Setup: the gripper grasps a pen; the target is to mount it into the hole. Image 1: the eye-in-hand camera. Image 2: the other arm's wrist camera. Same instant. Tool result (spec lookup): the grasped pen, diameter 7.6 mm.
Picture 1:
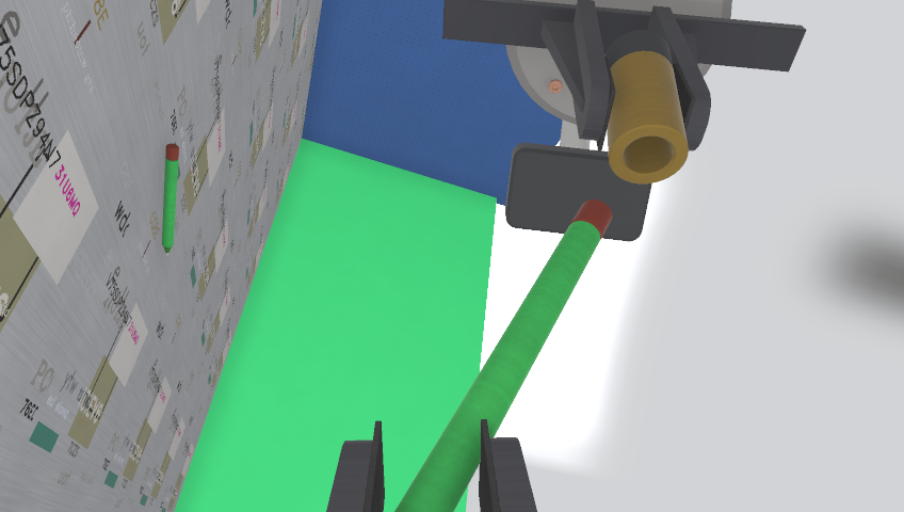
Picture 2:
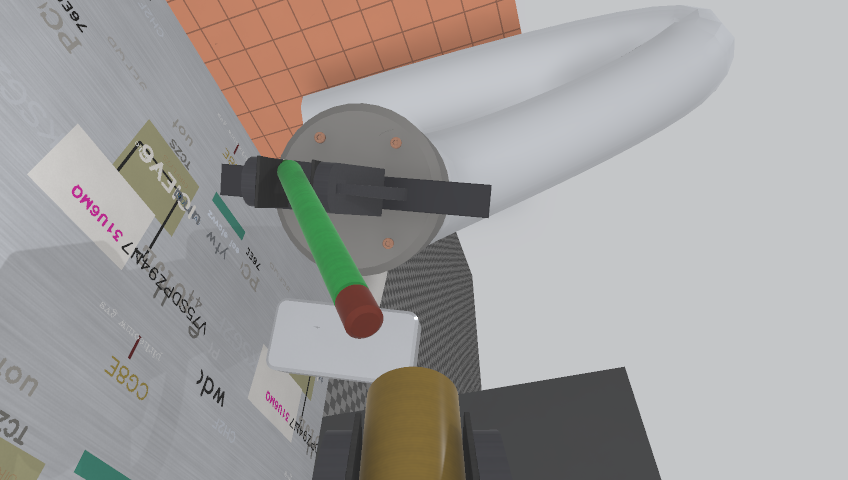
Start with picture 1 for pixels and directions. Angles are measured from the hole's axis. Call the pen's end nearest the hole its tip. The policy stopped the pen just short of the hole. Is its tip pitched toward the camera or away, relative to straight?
Its tip is pitched away from the camera.
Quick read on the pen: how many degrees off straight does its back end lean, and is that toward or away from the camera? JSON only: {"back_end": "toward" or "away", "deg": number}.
{"back_end": "toward", "deg": 10}
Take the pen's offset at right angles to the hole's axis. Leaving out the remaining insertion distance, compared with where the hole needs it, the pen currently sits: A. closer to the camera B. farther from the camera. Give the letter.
B
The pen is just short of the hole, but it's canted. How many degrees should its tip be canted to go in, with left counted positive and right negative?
+19°
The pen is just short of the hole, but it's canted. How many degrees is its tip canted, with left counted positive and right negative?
-19°
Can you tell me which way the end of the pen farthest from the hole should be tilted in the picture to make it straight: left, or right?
Right
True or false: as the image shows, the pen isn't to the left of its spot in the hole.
False
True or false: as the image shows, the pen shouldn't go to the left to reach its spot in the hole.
True
